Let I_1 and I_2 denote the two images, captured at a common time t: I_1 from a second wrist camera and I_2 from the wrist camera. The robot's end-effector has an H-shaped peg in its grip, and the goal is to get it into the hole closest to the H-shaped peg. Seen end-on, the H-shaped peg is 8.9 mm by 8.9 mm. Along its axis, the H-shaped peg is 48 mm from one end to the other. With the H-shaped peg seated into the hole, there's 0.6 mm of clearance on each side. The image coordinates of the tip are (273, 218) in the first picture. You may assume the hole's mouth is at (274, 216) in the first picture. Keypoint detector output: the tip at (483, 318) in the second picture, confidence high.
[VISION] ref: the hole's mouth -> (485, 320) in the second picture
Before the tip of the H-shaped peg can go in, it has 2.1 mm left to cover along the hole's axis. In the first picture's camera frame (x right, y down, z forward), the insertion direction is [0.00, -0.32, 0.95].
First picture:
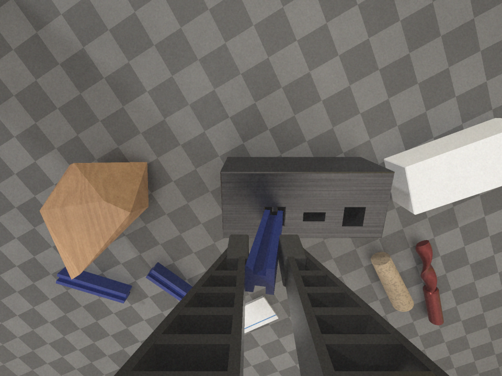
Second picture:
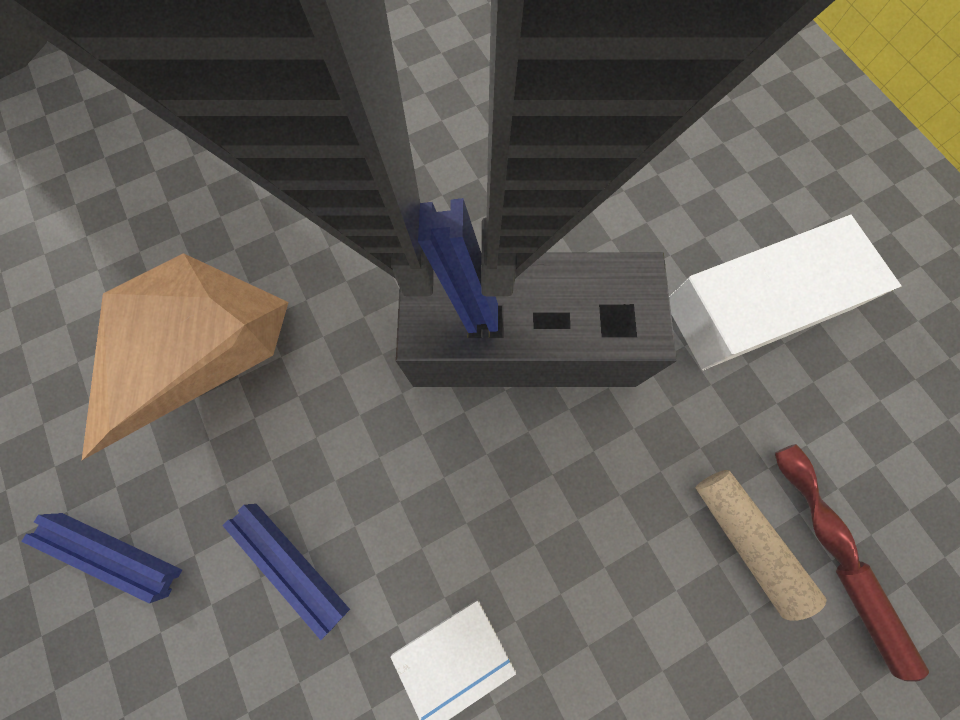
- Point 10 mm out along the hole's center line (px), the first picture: (276, 226)

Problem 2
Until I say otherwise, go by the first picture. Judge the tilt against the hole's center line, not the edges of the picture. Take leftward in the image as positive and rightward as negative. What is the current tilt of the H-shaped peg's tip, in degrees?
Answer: -9°

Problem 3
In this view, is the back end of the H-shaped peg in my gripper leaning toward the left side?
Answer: Yes

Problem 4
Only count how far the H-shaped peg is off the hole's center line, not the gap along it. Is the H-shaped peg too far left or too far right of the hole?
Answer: left

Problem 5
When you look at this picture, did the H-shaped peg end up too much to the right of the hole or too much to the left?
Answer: left
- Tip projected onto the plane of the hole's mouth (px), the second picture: (483, 320)

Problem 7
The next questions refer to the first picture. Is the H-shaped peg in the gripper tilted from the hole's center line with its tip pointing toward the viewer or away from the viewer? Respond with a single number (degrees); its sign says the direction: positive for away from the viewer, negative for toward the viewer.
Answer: 5

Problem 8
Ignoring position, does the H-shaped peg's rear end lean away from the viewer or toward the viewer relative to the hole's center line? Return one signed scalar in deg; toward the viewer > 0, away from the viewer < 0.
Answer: 5
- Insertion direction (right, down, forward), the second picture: [0.00, 0.27, 0.96]
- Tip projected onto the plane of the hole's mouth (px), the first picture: (273, 216)
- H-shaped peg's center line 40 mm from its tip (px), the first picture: (263, 265)
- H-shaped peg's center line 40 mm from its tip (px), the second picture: (450, 242)
